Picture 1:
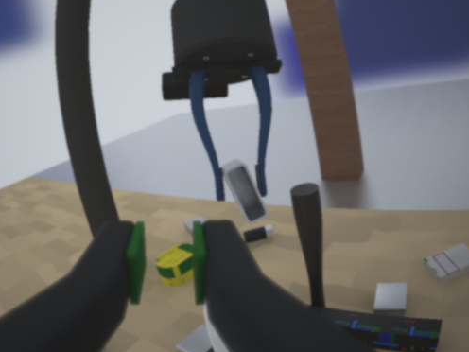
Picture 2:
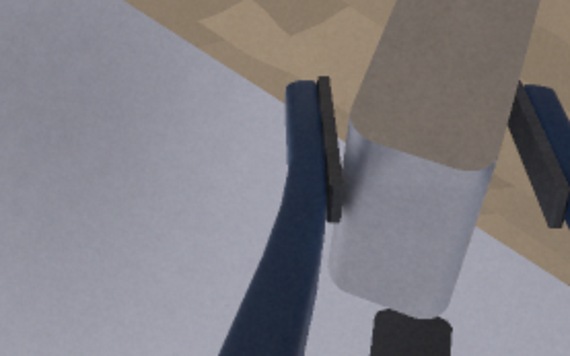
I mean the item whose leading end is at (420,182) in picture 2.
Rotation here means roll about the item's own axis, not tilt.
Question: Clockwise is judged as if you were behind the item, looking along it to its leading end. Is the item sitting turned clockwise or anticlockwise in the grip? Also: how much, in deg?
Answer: Clockwise, 21 degrees
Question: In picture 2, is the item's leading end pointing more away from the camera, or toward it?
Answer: Away
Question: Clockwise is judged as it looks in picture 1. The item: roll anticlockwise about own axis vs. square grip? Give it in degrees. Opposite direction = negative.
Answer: +21
